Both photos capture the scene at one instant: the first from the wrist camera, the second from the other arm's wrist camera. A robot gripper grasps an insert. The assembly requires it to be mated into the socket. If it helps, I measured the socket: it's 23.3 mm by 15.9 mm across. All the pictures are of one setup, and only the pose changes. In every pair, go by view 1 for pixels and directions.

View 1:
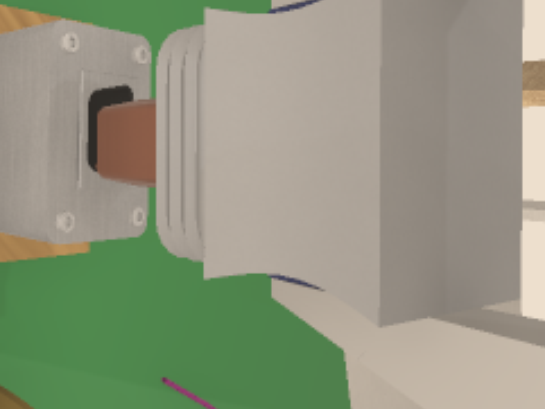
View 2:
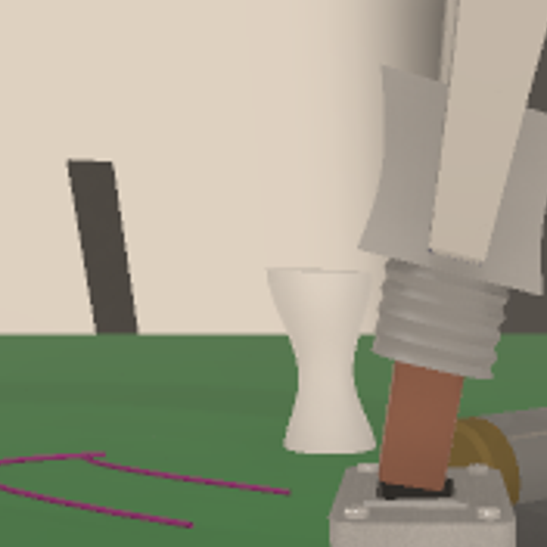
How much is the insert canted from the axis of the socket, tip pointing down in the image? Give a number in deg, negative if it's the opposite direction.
0

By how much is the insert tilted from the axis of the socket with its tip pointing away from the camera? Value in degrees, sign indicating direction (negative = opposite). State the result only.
11
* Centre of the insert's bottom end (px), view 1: [118, 142]
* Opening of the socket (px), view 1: [111, 131]
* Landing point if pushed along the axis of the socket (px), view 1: [114, 142]

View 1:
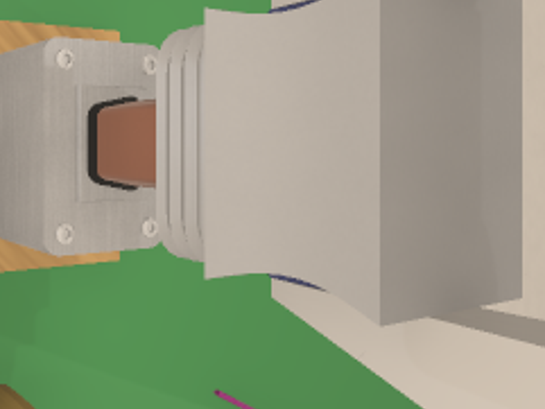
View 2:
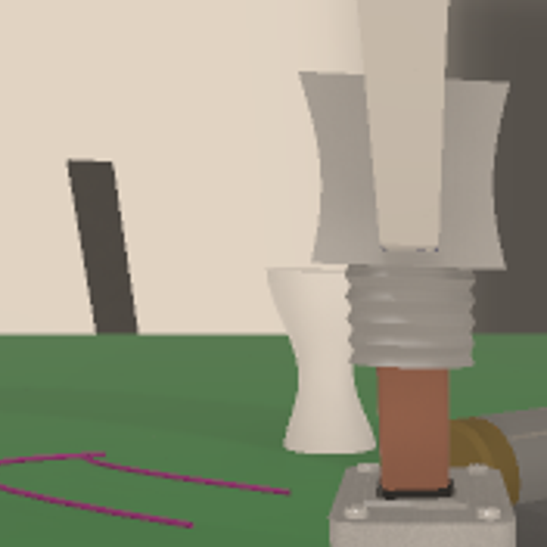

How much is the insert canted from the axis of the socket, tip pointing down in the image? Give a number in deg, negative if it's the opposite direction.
0

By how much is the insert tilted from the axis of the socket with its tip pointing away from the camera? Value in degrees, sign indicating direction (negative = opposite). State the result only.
0
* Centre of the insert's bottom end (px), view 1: [119, 143]
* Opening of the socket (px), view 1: [114, 143]
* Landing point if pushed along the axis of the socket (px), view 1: [114, 143]

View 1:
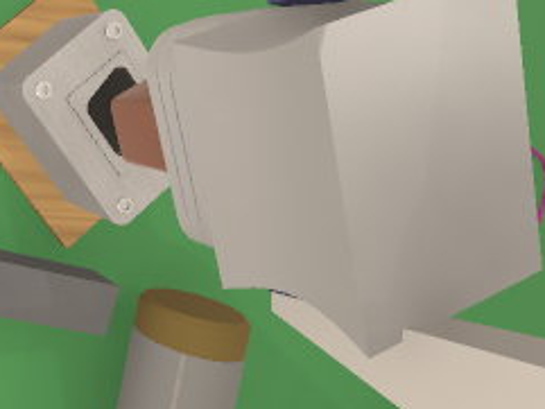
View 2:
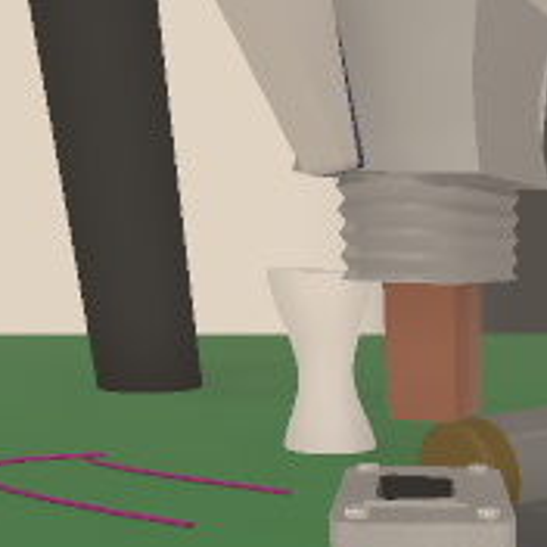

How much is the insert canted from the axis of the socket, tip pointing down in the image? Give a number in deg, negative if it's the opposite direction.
0

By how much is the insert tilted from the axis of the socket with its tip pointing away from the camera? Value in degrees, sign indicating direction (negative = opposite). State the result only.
0
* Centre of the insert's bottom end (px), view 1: [139, 123]
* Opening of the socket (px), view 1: [123, 114]
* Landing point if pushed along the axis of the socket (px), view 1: [106, 119]

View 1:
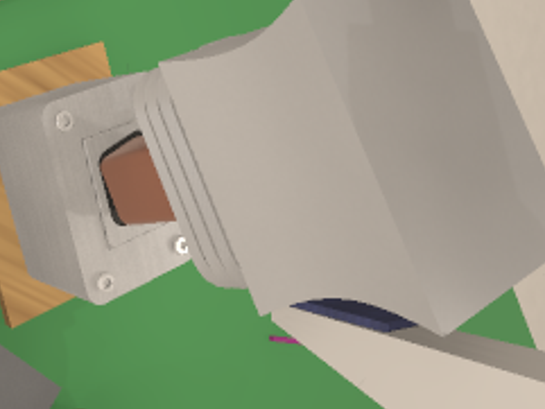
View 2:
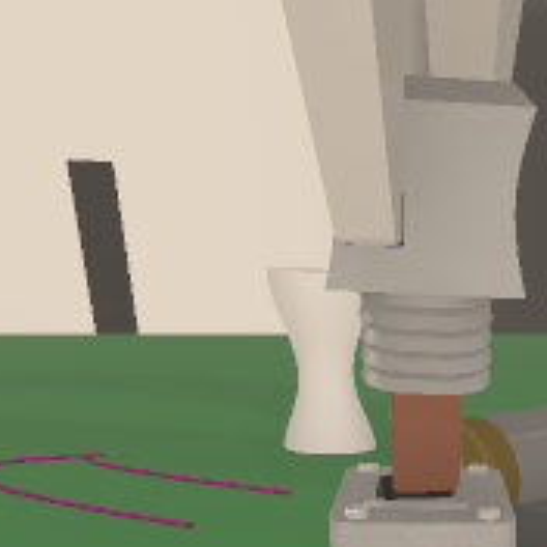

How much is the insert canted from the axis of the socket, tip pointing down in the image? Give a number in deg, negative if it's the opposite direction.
10

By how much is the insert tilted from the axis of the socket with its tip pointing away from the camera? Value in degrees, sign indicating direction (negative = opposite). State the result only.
5
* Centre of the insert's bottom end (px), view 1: [131, 185]
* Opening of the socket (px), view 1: [130, 181]
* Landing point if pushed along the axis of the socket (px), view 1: [123, 184]

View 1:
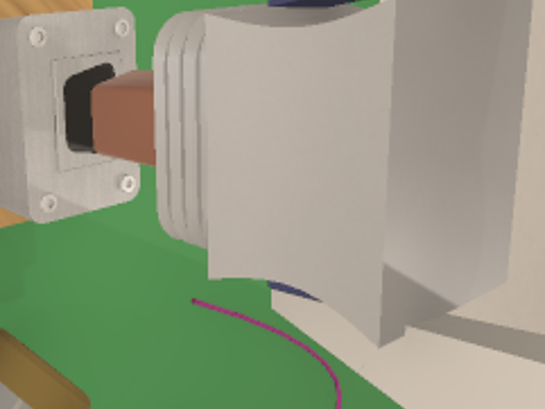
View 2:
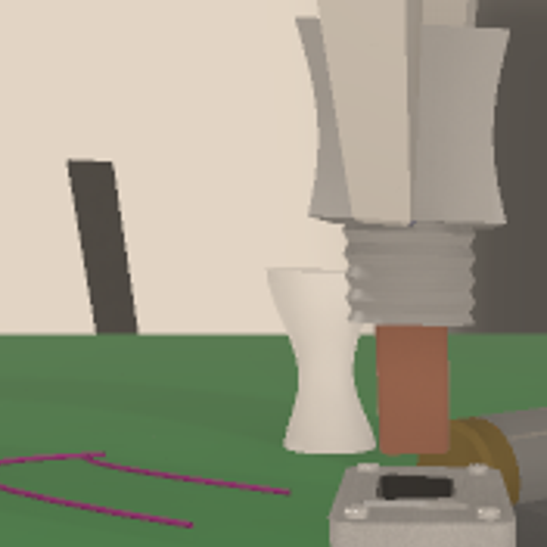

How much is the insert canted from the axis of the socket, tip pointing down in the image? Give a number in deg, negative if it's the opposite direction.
0

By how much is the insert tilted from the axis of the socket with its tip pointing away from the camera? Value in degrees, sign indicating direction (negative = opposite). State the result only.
0
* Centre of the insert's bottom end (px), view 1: [114, 116]
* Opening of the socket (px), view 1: [91, 111]
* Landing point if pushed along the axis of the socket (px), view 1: [91, 113]

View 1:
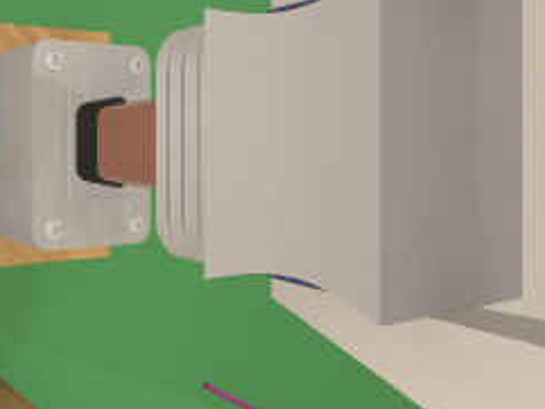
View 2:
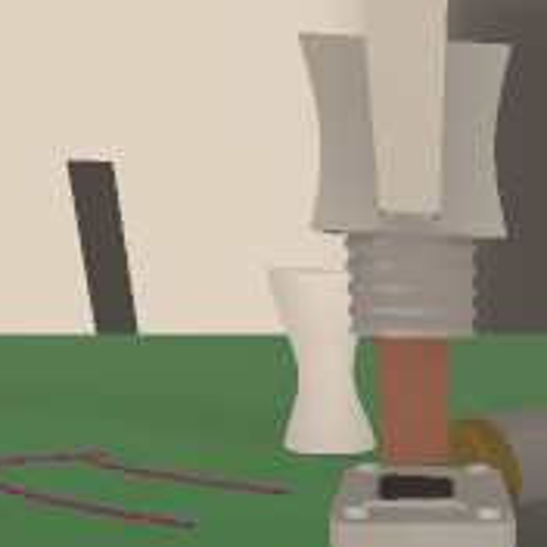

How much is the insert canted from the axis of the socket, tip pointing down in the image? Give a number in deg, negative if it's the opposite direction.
0

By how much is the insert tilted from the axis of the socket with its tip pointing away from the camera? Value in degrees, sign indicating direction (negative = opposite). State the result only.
0
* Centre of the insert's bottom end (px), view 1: [119, 143]
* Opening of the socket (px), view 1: [102, 142]
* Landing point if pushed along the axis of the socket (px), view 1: [101, 143]
